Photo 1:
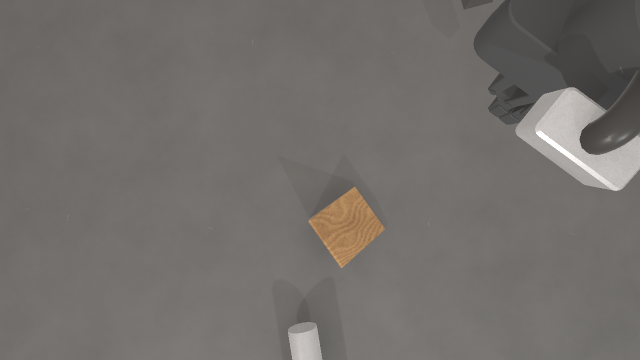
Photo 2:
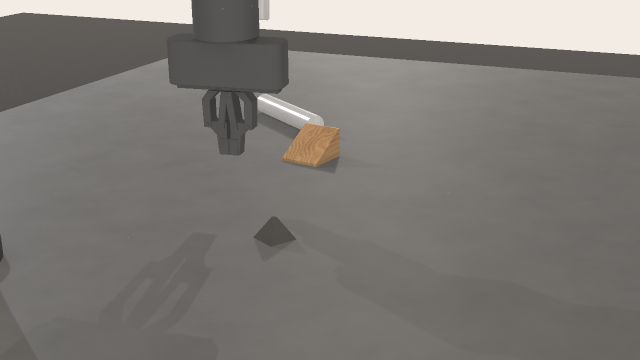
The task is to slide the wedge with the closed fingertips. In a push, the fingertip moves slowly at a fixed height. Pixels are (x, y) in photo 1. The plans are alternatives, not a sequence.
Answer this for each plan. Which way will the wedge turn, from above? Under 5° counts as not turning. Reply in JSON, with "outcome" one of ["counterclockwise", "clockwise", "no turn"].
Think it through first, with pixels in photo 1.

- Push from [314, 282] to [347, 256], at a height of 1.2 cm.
Center of mass: [341, 229]
Looking along the push, its line passes 2.2 cm right of the center of mass.
Pushing on the right turns it counterclockwise.
Answer: {"outcome": "counterclockwise"}

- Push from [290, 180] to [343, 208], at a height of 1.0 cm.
Center of mass: [341, 229]
Looking along the push, its line passes 1.7 cm left of the center of mass.
Pushing on the left turns it clockwise.
Answer: {"outcome": "clockwise"}

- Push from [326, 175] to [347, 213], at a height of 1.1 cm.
Center of mass: [341, 229]
Looking along the push, its line passes 1.1 cm left of the center of mass.
Pushing on the left turns it clockwise.
Answer: {"outcome": "clockwise"}
